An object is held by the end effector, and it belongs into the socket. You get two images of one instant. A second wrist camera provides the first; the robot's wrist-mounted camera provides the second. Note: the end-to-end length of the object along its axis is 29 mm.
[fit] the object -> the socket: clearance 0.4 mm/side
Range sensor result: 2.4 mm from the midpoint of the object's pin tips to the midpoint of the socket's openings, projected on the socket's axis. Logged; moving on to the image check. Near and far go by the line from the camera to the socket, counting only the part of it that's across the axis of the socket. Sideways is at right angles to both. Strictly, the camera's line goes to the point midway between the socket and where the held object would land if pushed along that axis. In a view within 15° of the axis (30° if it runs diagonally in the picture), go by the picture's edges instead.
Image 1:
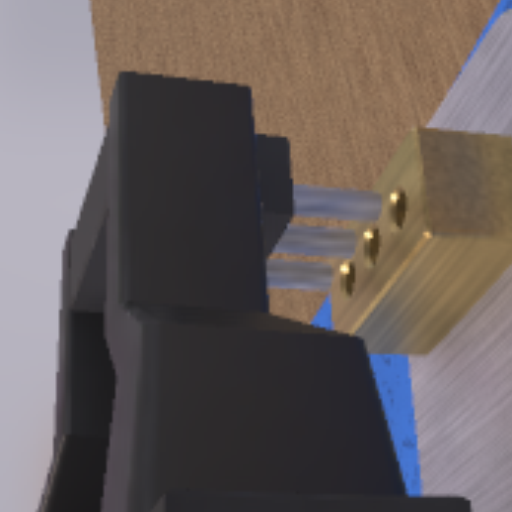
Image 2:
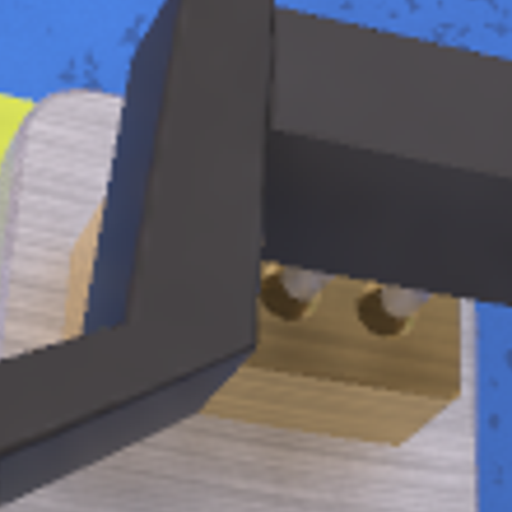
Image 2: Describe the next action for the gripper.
It's lined up and straight, so slide it straight in.
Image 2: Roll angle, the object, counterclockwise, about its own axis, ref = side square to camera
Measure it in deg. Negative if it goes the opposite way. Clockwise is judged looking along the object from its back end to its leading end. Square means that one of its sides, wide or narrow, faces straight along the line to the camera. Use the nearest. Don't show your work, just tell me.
35
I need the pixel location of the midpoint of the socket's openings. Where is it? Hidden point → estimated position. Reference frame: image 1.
(371, 245)
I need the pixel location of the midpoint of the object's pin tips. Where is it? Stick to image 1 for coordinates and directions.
(351, 243)
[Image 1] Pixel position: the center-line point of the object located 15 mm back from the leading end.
(216, 232)
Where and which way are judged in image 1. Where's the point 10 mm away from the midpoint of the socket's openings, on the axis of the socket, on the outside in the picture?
(283, 238)
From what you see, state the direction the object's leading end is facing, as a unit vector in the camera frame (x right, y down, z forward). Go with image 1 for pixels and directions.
[0.98, 0.13, 0.15]
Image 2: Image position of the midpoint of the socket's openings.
(288, 292)
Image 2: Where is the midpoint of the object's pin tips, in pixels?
(301, 280)
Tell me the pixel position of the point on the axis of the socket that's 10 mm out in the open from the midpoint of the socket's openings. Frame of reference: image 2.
(335, 239)
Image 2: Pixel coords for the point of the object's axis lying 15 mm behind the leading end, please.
(376, 196)
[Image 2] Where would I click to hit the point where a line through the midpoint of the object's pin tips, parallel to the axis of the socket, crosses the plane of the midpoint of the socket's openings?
(290, 293)
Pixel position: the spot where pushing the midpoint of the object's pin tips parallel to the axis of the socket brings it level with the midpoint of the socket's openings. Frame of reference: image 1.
(372, 245)
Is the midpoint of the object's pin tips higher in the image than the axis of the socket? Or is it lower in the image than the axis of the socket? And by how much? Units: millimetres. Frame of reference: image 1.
0.0 mm
